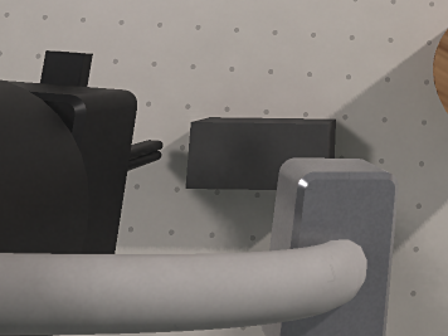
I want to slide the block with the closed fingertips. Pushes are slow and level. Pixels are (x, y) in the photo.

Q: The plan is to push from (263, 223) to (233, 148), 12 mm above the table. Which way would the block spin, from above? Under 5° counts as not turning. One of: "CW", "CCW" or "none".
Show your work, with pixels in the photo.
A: In the photo, it goes mostly up.
The center of mass is at (264, 152).
The push's line passes left of the center of mass.
Pushing up, left of the center of mass, turns it clockwise.
Answer: CW
